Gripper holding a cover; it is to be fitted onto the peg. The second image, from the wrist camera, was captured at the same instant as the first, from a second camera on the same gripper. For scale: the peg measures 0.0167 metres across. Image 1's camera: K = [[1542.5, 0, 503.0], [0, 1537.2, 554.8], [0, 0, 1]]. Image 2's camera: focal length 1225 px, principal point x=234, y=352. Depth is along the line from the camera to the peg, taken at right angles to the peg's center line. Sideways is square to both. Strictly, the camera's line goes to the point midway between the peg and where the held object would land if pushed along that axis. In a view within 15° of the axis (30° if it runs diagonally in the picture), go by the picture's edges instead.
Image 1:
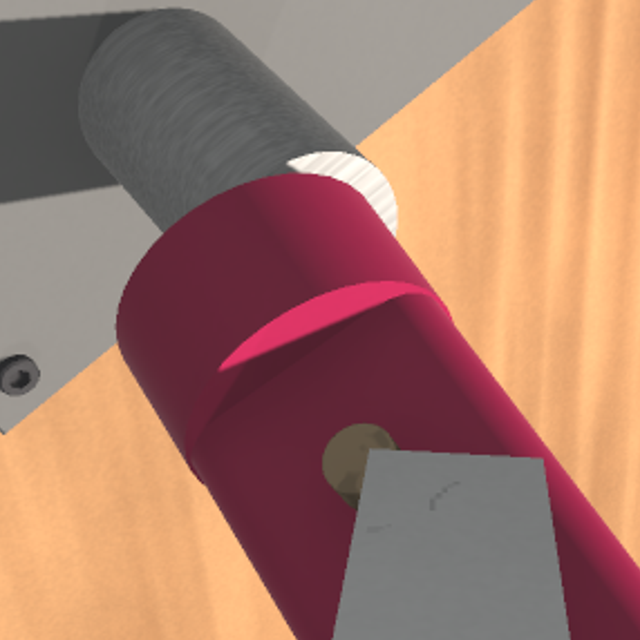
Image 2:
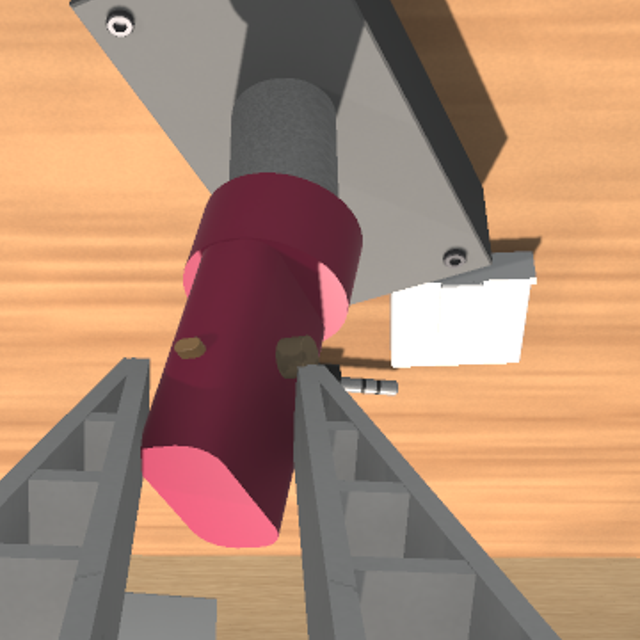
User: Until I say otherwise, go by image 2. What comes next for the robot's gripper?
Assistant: Tilt the cover's back end 12 deg to the right, pivoting on its leading end. Shift the cover 7 mm further from the camera. Then push it straight on.
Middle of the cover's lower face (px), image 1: x=250, y=286
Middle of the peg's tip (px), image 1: x=309, y=245
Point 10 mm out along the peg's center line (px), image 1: x=371, y=309
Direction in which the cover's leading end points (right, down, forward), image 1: [-0.52, -0.75, 0.42]
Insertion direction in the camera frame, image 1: [-0.55, -0.61, 0.56]
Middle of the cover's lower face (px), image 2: x=282, y=230
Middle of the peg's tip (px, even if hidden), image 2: x=283, y=247
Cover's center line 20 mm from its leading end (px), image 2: x=252, y=339
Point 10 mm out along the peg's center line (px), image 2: x=283, y=301
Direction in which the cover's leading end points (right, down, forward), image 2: [0.23, -0.78, 0.58]
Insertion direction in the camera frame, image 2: [0.03, -0.81, 0.59]
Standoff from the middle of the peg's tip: 2 mm
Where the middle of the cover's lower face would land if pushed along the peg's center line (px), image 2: x=283, y=217
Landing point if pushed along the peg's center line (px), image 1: x=237, y=271

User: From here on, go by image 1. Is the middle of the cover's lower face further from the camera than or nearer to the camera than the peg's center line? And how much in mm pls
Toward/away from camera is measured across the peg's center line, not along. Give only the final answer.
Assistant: 3 mm nearer

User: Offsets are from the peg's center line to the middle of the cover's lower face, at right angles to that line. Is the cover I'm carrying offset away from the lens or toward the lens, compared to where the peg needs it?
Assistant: It's offset toward the lens.

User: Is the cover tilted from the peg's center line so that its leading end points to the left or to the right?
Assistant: Right

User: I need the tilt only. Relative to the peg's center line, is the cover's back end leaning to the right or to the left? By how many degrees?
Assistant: 7 deg left
